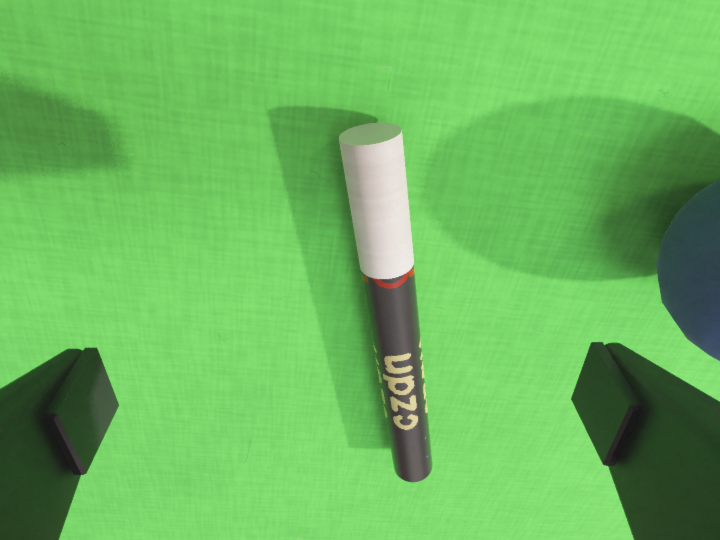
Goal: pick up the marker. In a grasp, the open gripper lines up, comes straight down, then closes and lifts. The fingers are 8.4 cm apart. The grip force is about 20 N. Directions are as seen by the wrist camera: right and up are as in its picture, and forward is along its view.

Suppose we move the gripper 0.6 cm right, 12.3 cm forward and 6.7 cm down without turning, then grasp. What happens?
A finger catches its edge, and pushes it aside.

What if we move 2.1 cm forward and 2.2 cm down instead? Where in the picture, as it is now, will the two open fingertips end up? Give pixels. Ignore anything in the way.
[157, 456] and [538, 449]

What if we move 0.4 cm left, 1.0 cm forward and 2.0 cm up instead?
[115, 264] and [538, 261]

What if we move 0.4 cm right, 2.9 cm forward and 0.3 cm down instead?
[187, 362] and [542, 358]
